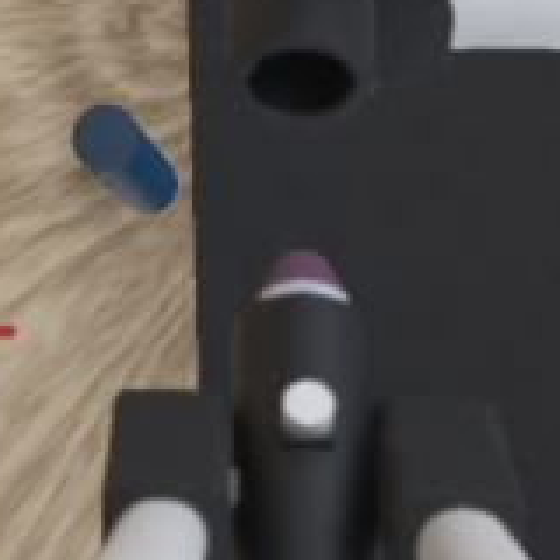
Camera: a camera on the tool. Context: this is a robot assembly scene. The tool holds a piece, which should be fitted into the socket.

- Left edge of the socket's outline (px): (247, 85)
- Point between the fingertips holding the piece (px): (301, 444)
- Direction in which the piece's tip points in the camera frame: [0.04, -0.76, 0.65]
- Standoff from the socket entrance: 9.1 mm
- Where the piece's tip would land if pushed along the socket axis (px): (301, 178)
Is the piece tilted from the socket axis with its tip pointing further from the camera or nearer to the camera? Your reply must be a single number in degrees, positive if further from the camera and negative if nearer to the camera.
0
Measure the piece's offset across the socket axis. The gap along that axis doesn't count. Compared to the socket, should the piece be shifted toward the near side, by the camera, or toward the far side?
Toward the near side, 13.3 mm.
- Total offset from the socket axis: 13.3 mm
